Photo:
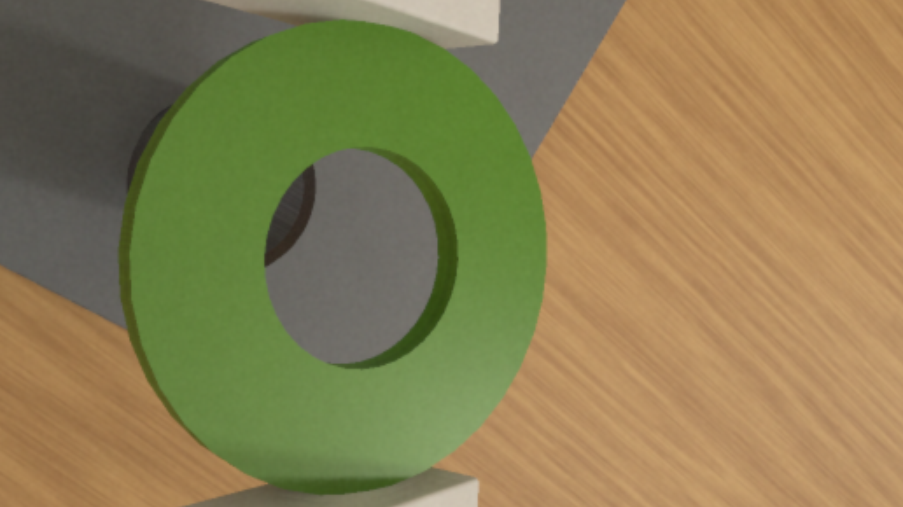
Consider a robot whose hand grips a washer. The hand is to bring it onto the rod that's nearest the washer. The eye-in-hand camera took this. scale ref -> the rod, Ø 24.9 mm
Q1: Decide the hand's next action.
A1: Tilt the washer's tail end 17.9° left and 4.5° down in the image, pivoting on its leading end. Shift the washer 13 mm left and 7 mm up in the image. Then push it straight on.
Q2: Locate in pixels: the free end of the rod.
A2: [224, 187]
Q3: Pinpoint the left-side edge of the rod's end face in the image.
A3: [142, 189]
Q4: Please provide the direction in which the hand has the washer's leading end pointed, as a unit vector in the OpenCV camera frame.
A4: [-0.56, -0.03, 0.83]
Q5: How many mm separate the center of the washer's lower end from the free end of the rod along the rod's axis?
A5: Can't tell exactly when looking along the axis: roughly 17 to 30 mm. A look from the side would help.
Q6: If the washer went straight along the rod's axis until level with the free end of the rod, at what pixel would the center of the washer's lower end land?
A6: [321, 235]
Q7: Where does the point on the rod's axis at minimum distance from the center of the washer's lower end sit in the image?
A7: [237, 201]
